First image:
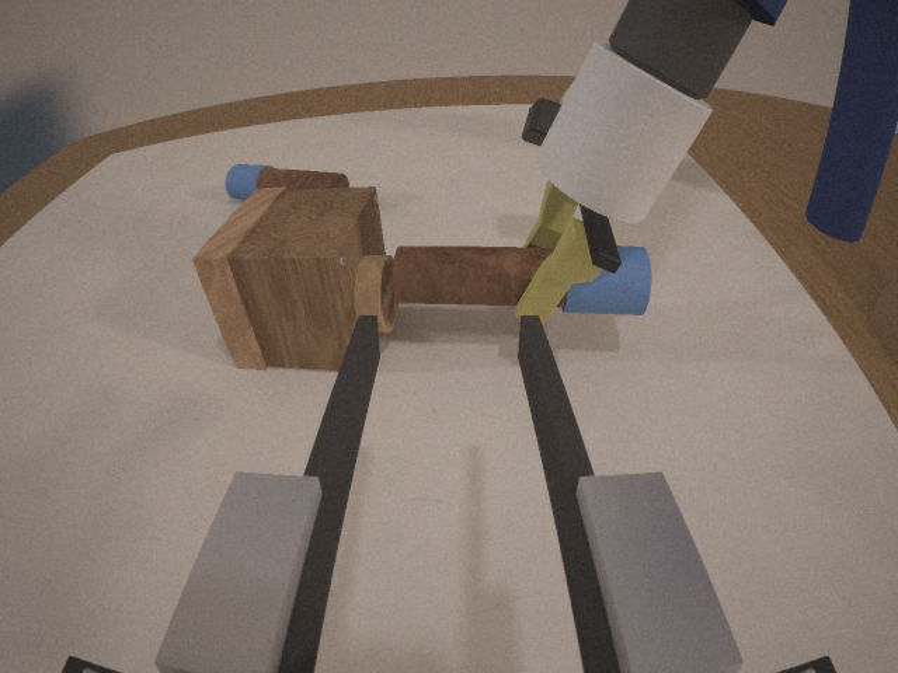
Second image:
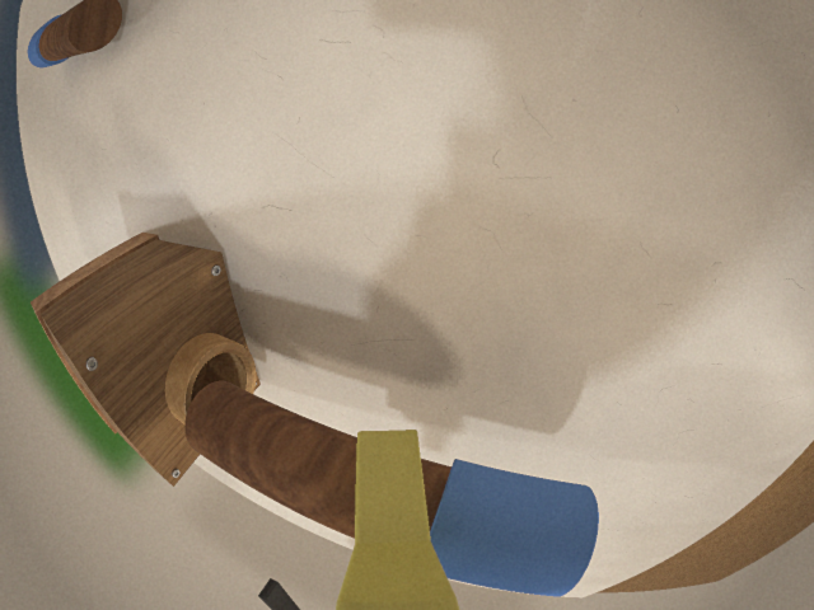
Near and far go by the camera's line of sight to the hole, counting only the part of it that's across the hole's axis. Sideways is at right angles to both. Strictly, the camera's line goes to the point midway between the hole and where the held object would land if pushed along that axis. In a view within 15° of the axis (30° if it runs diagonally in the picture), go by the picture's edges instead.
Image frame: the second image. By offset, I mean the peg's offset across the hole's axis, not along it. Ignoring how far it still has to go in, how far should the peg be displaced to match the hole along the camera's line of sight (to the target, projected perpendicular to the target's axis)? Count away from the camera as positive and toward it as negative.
+5.5 mm
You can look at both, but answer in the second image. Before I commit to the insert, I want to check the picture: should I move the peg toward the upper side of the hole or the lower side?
Move it toward the upper side in the picture.
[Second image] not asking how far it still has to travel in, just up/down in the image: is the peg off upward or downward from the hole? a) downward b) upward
a
